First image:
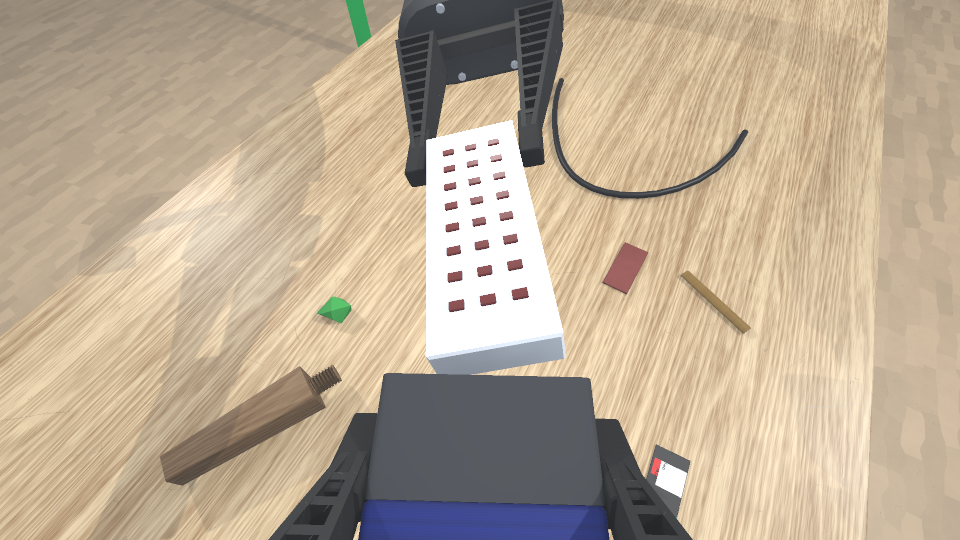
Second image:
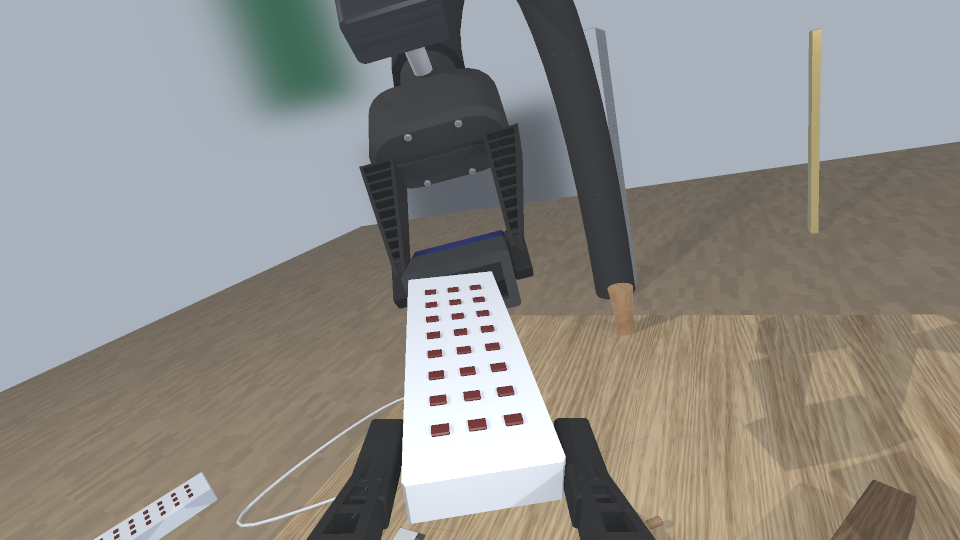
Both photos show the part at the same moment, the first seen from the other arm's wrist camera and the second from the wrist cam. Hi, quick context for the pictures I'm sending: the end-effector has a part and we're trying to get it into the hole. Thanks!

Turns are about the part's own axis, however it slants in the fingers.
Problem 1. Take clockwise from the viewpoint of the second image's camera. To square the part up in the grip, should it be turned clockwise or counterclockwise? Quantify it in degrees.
Clockwise, 3°
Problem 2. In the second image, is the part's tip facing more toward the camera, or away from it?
Away
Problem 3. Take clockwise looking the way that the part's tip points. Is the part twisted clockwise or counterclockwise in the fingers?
Counterclockwise
